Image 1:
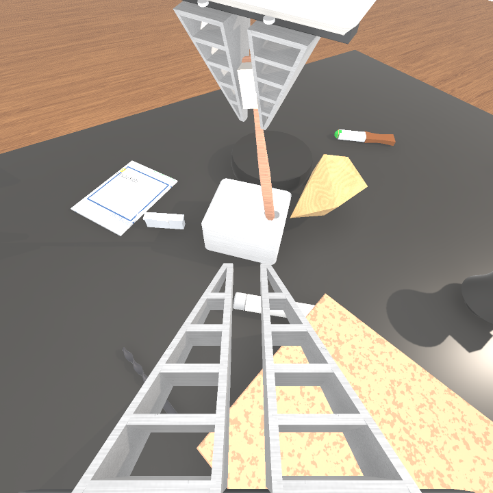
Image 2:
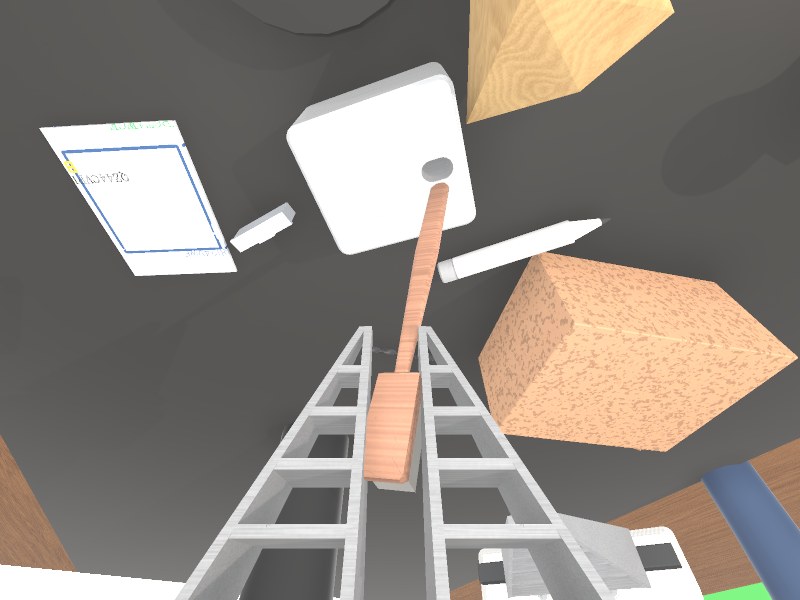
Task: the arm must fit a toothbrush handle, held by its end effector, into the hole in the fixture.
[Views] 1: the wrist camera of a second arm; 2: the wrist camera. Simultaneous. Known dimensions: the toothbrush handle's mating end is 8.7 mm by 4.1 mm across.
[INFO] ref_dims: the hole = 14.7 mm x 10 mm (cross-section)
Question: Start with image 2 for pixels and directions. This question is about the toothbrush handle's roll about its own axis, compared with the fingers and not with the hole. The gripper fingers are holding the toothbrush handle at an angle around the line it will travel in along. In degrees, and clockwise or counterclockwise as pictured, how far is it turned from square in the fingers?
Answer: 17 degrees, counterclockwise

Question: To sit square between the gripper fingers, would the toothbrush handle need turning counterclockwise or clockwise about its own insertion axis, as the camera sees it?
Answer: Clockwise

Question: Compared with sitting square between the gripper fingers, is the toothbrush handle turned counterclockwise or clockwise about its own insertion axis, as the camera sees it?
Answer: Counterclockwise

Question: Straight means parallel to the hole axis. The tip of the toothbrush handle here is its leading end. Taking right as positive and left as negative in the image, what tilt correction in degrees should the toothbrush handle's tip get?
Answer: -11°

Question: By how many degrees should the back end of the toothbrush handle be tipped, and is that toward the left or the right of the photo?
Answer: 11°, toward the right.

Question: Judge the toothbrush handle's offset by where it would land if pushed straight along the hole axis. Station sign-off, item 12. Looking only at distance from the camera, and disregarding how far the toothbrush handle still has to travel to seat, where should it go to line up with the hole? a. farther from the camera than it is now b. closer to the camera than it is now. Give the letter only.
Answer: b
